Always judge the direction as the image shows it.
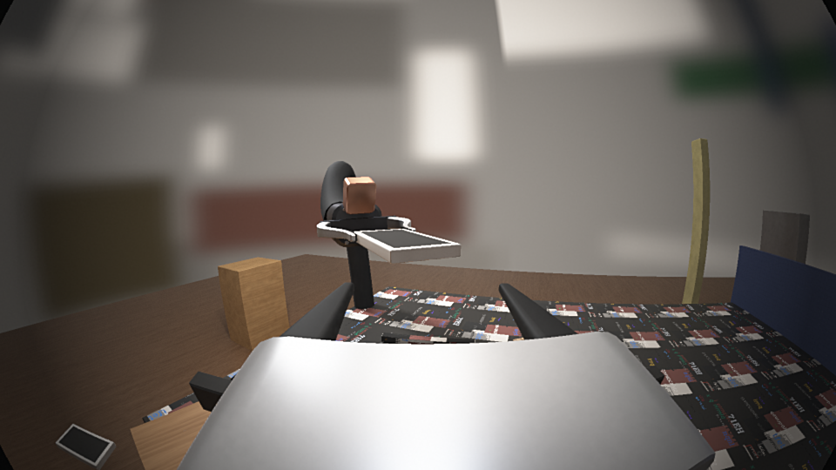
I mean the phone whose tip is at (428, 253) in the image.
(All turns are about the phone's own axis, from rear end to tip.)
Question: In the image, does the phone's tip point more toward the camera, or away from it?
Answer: toward
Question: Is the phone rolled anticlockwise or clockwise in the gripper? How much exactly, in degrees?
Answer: clockwise, 2°
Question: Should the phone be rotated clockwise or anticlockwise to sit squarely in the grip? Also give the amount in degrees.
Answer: anticlockwise, 2°
